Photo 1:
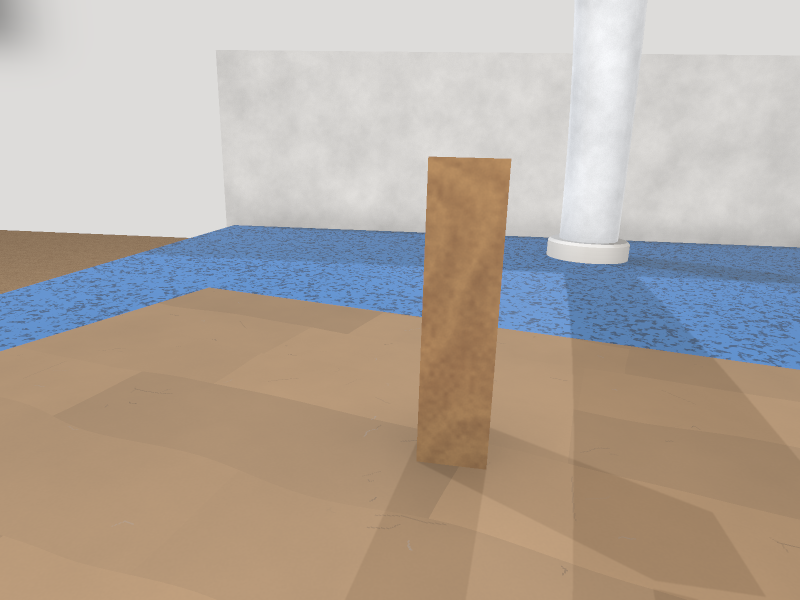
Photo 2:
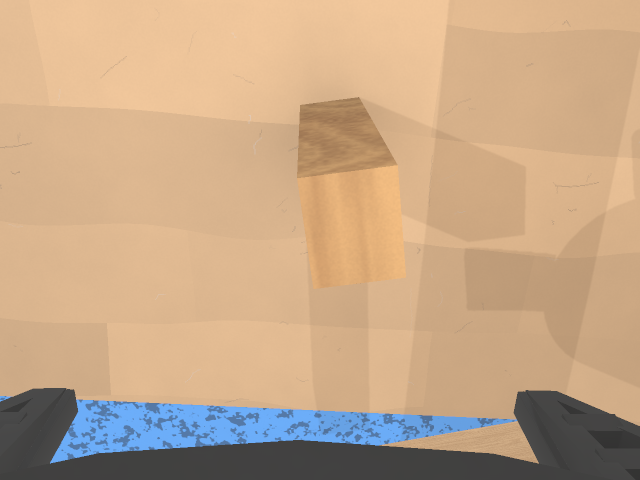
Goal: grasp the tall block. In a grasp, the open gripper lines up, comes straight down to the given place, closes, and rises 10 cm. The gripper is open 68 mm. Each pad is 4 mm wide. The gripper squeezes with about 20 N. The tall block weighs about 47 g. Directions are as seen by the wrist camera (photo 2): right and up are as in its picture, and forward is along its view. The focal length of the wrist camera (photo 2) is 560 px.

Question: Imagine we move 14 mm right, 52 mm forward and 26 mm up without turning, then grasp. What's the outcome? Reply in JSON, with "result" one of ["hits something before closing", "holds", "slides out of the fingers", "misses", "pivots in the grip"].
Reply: {"result": "misses"}
